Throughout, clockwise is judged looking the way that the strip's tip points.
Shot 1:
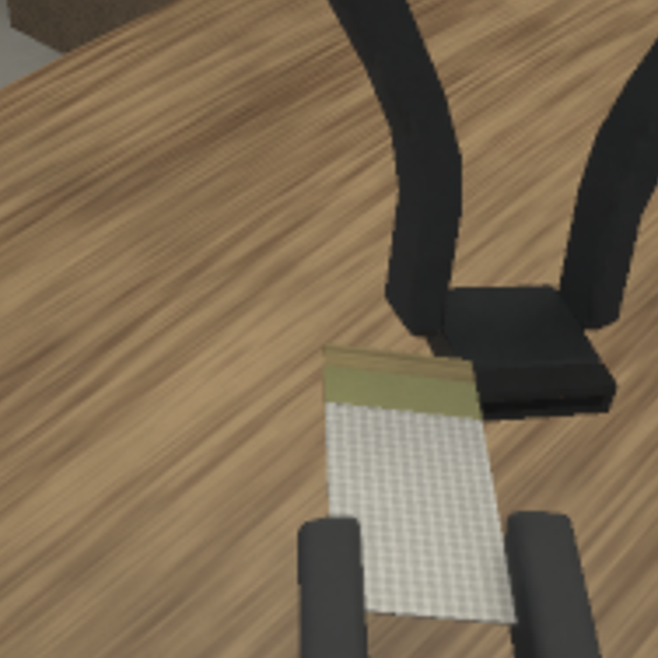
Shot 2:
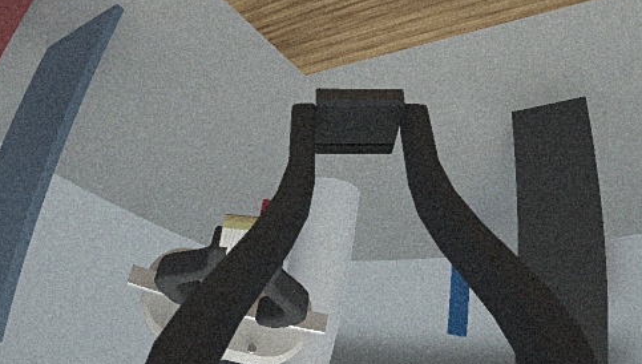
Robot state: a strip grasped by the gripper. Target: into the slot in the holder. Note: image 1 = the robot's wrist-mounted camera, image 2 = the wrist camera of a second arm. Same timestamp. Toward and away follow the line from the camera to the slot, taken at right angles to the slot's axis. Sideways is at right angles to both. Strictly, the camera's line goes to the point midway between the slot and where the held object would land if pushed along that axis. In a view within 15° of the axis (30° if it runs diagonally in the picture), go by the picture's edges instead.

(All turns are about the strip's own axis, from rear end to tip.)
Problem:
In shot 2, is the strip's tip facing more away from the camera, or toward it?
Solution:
Toward
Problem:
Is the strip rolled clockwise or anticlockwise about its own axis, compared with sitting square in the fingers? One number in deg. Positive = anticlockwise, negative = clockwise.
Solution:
-10
